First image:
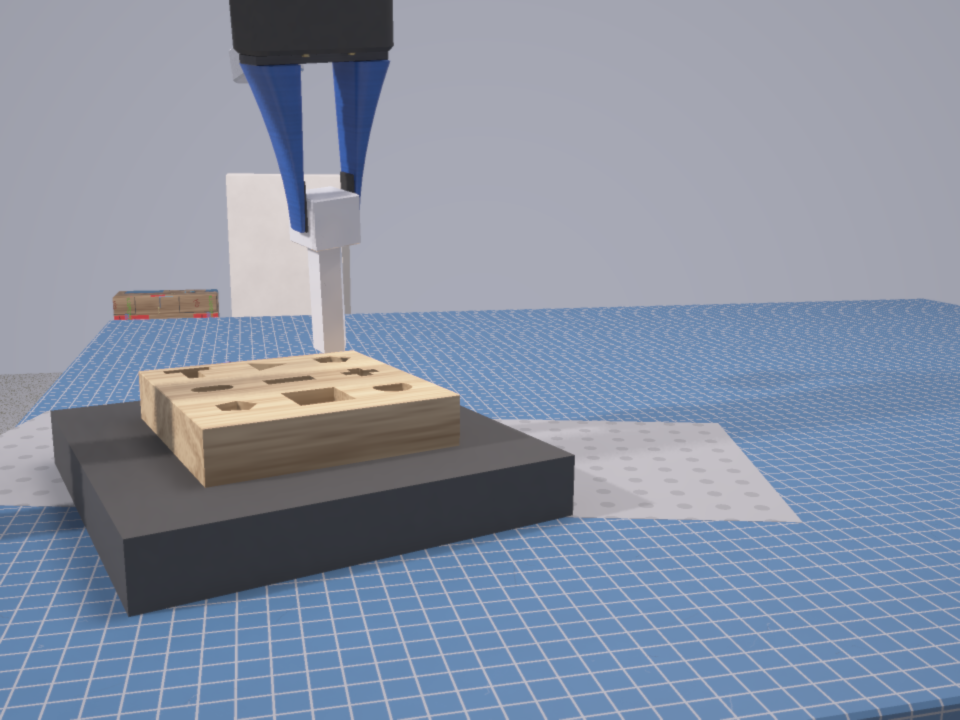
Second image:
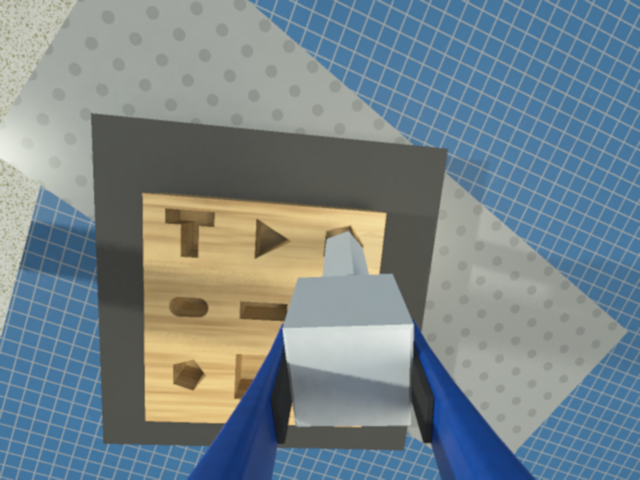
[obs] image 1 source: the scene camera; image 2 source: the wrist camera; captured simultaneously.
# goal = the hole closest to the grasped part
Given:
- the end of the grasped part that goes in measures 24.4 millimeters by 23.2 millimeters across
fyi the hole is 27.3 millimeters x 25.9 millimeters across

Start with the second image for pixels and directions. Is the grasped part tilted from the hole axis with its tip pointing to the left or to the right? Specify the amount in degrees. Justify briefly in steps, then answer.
Tip at [343, 249]
50 mm back along its center line: [345, 283]
If it were straight, that would be at [356, 268]
The difference has a component of 11.1 px to the left
At about 2.01 px/mm, that's 11.1 / 2.01 = 5.5 mm
Its tail end leans asin(5.5 / 50) = 6° that way, so its tip points to the right
=> 6° right
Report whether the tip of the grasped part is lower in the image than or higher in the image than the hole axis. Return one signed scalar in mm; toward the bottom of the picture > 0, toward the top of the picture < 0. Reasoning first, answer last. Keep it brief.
Tip at [343, 249], hole at [342, 245]
Gap along the axis ≈ 9.1 mm
Pushed straight in, it lands at [341, 246]
Its miss has a component of 1.4 px toward the bottom of the picture
Scale that way ≈ 1.43 px/mm
Offset = 1.4 / 1.43 = 1.0 mm
=> +1.0
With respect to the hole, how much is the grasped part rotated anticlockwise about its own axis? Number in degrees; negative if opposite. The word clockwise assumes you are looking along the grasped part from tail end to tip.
+9
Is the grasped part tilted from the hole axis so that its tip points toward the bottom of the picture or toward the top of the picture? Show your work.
Tip at [343, 249]
50 mm back along its center line: [345, 283]
If it were straight, that would be at [356, 268]
The difference has a component of 14.8 px toward the bottom of the picture
At about 1.96 px/mm, that's 14.8 / 1.96 = 7.6 mm
Its tail end leans asin(7.6 / 50) = 9° that way, so its tip points toward the top of the picture
=> Up
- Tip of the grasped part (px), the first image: [331, 347]
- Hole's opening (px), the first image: [331, 359]
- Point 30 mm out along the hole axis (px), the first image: [330, 319]
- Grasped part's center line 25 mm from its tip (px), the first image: [329, 315]
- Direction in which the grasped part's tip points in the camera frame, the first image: [-0.01, 0.92, 0.38]
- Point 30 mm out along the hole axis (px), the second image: [349, 254]
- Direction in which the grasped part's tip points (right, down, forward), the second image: [0.05, -0.31, 0.95]
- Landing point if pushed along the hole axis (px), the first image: [331, 359]
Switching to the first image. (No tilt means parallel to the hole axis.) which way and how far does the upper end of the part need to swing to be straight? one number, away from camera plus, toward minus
+11°
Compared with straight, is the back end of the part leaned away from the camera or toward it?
Toward the camera
